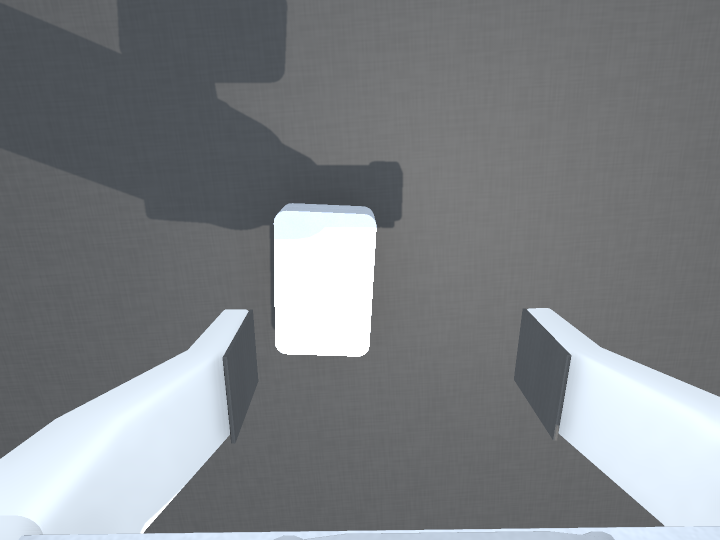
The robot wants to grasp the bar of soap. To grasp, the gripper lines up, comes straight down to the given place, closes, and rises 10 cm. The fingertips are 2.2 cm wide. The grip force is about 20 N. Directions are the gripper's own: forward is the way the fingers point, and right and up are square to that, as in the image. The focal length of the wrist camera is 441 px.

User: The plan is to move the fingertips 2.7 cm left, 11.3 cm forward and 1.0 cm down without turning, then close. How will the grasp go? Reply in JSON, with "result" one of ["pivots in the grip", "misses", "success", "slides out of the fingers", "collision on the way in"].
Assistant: {"result": "misses"}

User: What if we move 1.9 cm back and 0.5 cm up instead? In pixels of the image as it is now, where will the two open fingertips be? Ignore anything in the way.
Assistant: [237, 365] and [548, 363]

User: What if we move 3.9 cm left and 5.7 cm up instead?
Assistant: [75, 132] and [384, 133]

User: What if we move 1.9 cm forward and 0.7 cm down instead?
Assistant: [269, 339] and [495, 338]

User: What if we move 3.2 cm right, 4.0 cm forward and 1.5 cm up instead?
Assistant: [365, 255] and [569, 255]

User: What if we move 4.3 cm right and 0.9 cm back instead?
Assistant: [414, 361] and [692, 359]

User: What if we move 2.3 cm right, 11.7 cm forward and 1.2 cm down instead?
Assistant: [344, 265] and [479, 265]

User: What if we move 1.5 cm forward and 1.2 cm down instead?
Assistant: [268, 356] and [496, 355]
